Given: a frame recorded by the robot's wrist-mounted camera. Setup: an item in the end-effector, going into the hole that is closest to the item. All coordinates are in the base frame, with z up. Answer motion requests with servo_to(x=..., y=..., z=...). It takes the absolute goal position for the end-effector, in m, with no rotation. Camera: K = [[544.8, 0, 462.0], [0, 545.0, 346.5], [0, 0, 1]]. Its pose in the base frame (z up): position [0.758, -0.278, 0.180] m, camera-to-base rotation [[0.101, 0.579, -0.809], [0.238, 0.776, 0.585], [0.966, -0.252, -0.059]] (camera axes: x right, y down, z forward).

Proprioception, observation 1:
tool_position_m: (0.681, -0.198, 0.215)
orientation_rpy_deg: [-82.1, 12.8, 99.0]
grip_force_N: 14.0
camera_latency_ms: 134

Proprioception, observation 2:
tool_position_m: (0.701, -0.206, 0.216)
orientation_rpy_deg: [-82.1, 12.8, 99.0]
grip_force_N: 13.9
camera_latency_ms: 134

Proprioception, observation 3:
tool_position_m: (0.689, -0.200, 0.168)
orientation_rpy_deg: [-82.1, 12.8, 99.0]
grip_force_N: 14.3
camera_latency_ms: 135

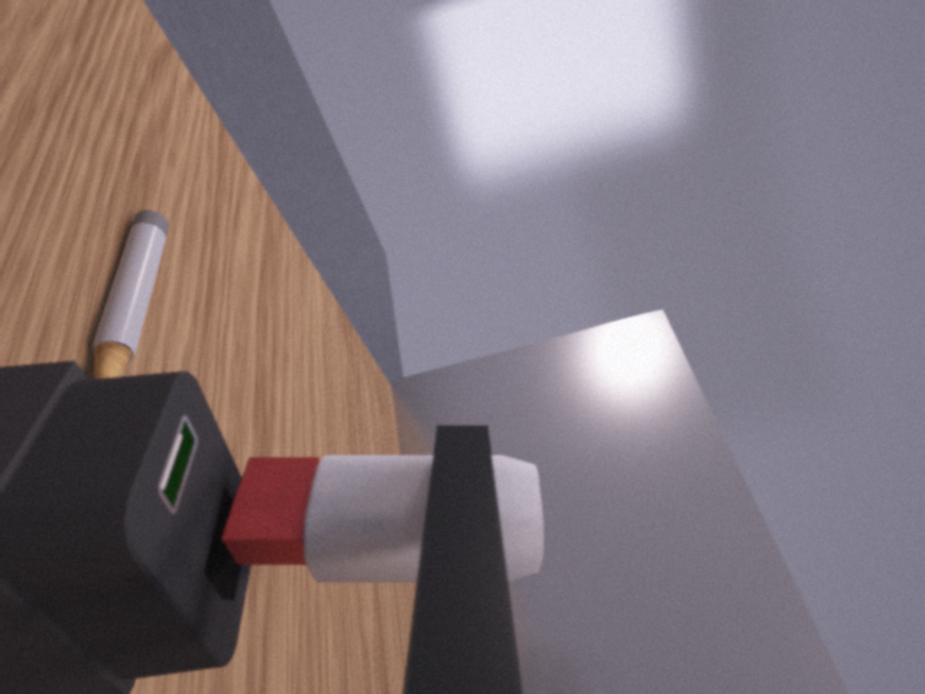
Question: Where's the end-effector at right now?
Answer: (0.689, -0.200, 0.168)

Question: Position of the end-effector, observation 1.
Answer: (0.681, -0.198, 0.215)

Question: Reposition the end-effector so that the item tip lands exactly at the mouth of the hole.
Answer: servo_to(x=0.693, y=-0.198, z=0.164)

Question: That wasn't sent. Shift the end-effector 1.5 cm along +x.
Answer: servo_to(x=0.704, y=-0.200, z=0.168)
